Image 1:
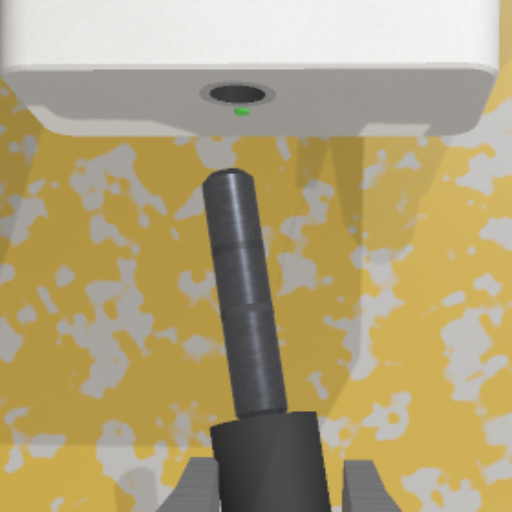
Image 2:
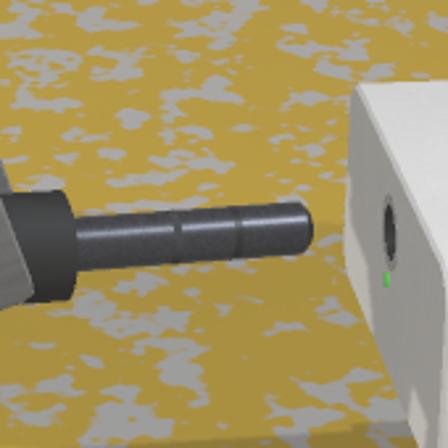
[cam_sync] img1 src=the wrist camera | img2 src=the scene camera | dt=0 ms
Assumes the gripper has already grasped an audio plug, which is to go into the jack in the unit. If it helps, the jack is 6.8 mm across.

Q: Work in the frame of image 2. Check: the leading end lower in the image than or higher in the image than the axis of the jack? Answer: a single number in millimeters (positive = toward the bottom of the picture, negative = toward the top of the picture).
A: -1.1
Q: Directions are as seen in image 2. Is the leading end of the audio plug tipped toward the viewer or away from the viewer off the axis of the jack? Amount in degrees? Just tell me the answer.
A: 9.9 degrees away
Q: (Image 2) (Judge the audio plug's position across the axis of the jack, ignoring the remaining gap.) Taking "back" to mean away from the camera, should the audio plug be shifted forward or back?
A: forward
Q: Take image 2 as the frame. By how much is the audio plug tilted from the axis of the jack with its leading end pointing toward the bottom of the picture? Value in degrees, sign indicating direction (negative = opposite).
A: -1.5
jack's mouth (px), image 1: (237, 94)
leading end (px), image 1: (226, 174)
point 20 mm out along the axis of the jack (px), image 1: (235, 259)
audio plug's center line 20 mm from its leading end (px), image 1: (250, 337)
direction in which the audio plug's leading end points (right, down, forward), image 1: [-0.15, -0.99, 0.06]
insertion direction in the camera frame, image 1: [0.02, -1.00, 0.00]
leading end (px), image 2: (307, 227)
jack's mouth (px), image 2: (390, 232)
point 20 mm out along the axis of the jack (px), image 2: (224, 240)
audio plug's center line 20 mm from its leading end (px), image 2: (145, 239)
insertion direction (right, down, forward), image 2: [0.98, -0.03, 0.22]
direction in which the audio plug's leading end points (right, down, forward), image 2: [0.92, -0.05, 0.38]
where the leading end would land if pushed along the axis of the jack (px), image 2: (388, 223)
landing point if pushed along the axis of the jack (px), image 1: (227, 92)
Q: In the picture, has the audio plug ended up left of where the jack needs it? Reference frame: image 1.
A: Yes
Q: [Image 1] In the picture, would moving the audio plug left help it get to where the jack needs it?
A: No
